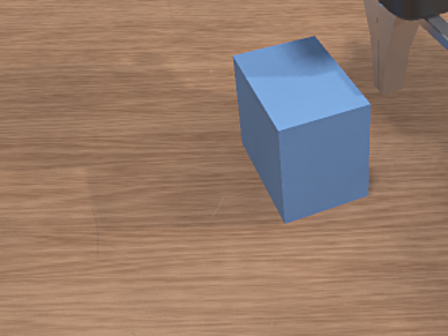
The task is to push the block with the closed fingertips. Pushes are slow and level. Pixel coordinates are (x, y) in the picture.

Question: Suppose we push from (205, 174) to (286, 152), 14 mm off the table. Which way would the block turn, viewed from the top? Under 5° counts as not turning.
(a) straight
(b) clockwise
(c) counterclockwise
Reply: a
